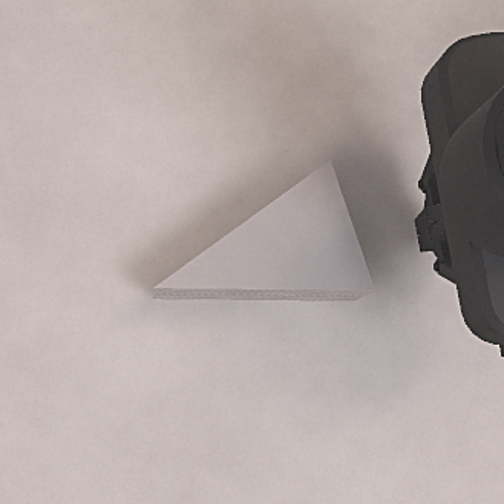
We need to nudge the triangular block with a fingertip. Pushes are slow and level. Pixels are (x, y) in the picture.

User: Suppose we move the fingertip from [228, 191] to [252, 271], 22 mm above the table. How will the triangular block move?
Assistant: It slides, and turns counterclockwise by about 40° (seen from above).
